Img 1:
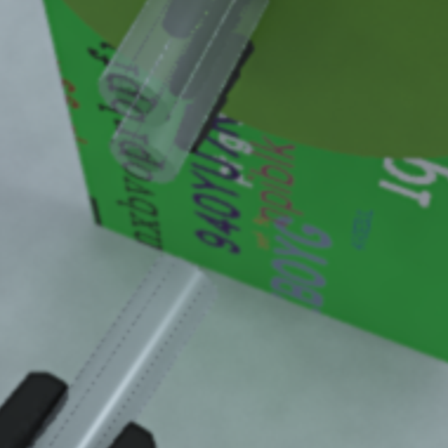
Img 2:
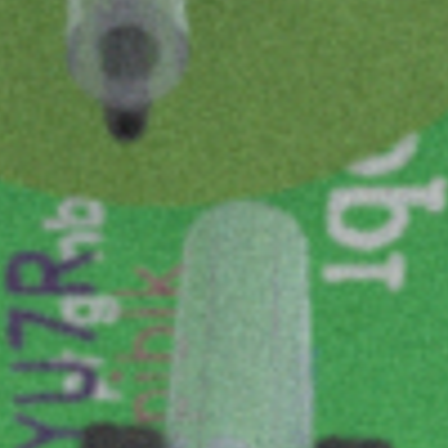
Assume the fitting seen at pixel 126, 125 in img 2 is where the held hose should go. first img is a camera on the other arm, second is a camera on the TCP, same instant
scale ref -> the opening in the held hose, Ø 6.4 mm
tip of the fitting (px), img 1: [185, 145]
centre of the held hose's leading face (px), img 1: [188, 276]
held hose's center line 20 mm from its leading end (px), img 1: [124, 371]
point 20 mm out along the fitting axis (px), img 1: [136, 235]
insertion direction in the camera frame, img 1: [0.45, -0.78, 0.44]
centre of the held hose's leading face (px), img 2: [245, 250]
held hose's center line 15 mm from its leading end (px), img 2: [241, 353]
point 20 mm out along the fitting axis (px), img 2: [128, 231]
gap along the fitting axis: 23.3 mm
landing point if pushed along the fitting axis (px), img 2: [227, 125]
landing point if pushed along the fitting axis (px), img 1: [243, 167]
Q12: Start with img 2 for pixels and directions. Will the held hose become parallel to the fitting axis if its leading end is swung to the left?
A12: yes
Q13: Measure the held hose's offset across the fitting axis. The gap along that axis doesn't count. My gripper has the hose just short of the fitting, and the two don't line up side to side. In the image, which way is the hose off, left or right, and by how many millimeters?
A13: Right, 11.4 mm
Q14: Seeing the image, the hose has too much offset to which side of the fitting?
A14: The right
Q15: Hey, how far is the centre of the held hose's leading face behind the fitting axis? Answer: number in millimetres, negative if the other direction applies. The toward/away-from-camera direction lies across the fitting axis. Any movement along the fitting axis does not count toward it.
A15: 0.9
